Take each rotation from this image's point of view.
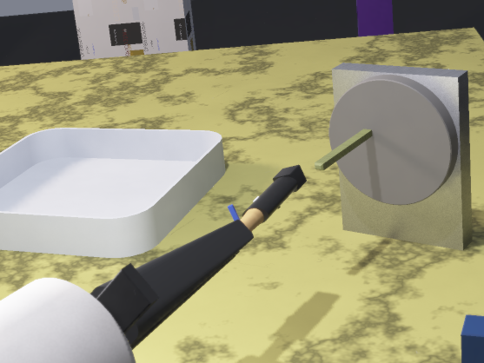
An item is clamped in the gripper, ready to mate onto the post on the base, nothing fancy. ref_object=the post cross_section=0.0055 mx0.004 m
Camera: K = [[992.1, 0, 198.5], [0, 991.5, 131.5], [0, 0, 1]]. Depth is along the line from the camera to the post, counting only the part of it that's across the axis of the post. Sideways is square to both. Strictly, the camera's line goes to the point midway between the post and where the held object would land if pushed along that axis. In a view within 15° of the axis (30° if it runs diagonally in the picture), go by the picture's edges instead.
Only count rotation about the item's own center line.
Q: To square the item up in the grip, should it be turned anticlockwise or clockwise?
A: anticlockwise
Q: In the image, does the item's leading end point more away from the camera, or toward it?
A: away
